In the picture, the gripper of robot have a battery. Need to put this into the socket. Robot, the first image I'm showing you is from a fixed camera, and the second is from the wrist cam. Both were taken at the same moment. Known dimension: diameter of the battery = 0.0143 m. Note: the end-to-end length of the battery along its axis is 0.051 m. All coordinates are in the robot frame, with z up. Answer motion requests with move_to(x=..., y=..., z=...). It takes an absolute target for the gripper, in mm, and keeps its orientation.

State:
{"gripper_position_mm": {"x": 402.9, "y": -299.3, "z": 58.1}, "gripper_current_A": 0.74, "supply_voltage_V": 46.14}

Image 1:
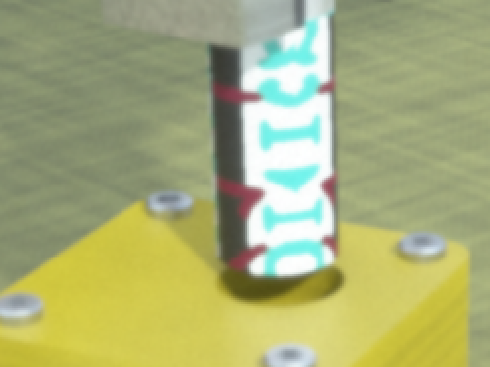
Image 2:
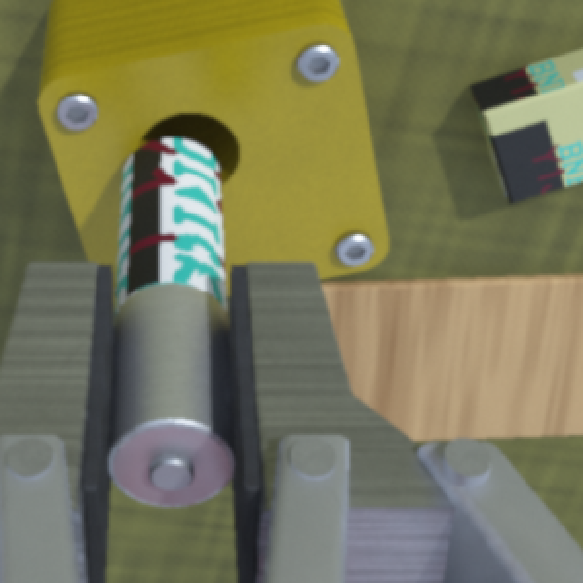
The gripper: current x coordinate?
402.9
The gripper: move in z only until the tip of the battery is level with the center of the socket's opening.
move_to(x=402.9, y=-299.3, z=56.4)
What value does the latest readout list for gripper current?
0.74 A
